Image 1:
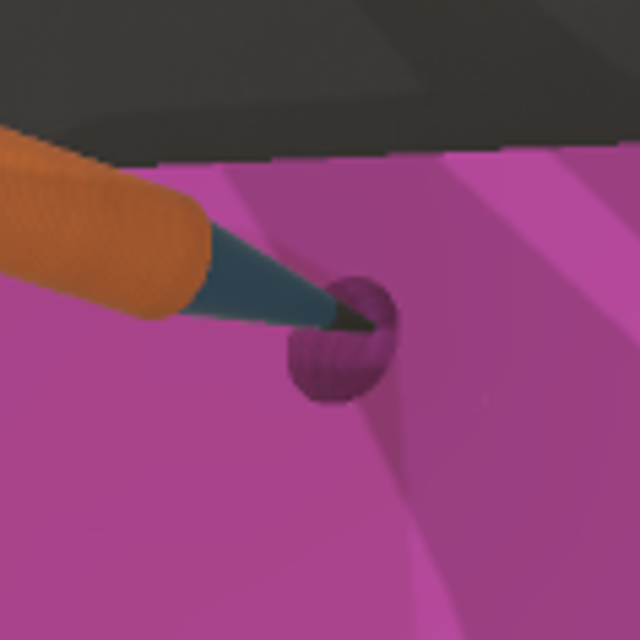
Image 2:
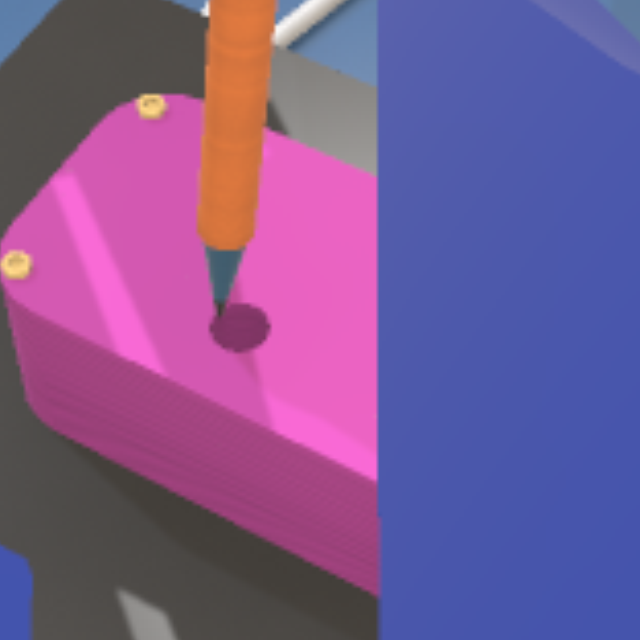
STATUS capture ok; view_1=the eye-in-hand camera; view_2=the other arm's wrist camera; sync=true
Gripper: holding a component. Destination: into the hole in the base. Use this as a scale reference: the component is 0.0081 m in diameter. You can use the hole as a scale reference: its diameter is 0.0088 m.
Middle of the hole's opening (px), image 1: [342, 340]
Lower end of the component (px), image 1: [372, 328]
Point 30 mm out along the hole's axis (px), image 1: [28, 180]
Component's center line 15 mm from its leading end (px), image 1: [207, 271]
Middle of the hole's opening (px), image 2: [239, 327]
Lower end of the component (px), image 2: [219, 316]
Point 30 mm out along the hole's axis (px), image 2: [231, 194]
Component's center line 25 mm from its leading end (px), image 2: [228, 198]
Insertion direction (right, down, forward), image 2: [0.03, 0.58, 0.81]
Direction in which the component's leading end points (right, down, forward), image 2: [-0.07, 0.62, 0.78]
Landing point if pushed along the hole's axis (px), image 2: [219, 321]
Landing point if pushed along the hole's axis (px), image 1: [383, 334]

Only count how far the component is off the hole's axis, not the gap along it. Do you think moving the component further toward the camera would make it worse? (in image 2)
No

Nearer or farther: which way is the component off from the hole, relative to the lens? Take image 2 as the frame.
Farther

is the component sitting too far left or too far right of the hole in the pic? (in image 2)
too far left

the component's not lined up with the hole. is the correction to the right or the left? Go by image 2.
to the right

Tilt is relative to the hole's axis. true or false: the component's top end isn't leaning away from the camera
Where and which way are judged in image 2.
false

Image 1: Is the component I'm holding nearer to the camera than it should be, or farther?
It's nearer than it should be.
